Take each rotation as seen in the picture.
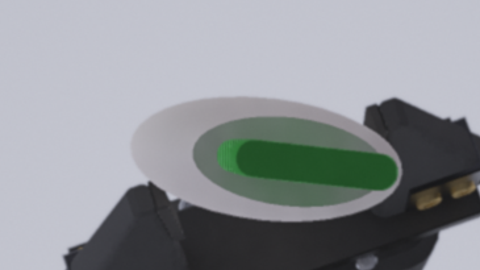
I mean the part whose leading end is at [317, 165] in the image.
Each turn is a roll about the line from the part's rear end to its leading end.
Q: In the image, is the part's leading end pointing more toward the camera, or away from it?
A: toward
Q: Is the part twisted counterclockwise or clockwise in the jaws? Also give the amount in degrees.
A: clockwise, 25°
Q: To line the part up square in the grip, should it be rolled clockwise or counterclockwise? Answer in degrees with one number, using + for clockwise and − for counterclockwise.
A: -25
